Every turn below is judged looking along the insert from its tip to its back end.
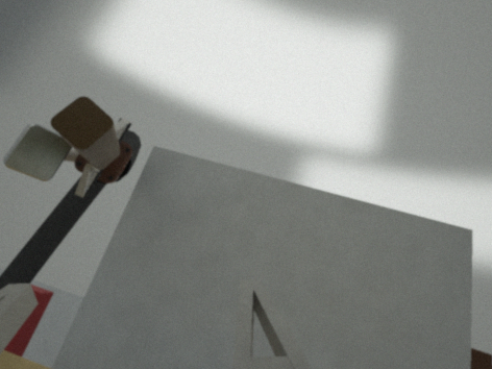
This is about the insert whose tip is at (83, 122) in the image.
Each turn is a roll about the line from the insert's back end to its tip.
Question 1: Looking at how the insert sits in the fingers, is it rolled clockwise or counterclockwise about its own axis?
clockwise
